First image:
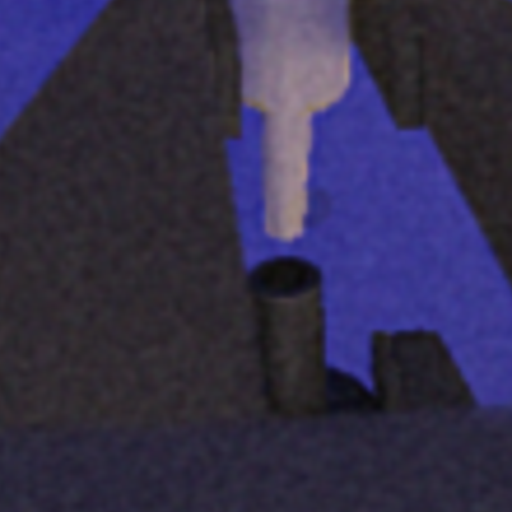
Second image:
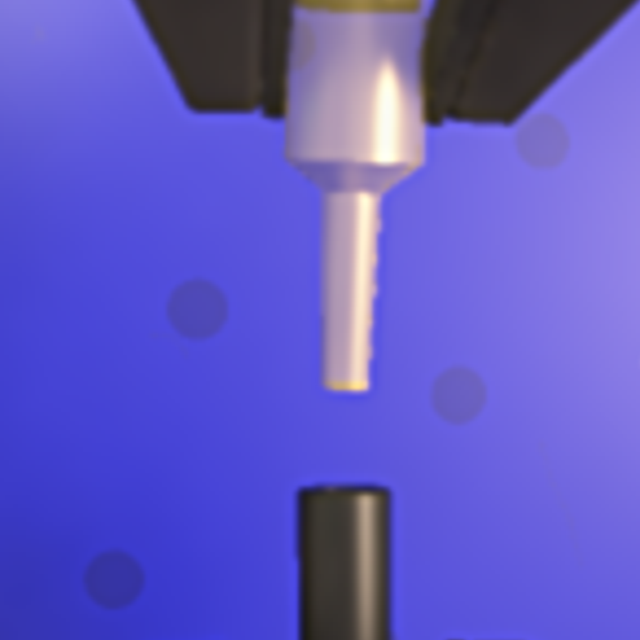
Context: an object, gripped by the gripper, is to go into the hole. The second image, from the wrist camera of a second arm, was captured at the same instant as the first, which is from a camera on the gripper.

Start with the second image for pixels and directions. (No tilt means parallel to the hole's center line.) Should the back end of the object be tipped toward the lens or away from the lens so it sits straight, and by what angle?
Away from the lens, 9°
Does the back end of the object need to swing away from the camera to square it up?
Yes
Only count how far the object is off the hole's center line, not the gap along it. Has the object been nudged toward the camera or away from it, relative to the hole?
Toward it
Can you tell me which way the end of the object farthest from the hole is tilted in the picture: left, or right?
Right
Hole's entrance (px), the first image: (284, 276)
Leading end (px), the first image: (283, 226)
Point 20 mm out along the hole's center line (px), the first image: (278, 131)
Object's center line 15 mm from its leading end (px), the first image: (286, 123)
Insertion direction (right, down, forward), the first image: [0.07, 0.90, 0.42]
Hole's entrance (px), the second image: (343, 487)
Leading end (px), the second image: (344, 386)
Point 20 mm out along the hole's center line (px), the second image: (341, 283)
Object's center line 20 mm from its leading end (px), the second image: (352, 175)
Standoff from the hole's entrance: 0.0099 m
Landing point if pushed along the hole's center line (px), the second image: (345, 490)
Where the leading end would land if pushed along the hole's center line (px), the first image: (286, 296)
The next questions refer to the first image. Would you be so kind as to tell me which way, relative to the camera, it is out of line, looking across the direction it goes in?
Toward the camera
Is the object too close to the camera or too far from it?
Too close
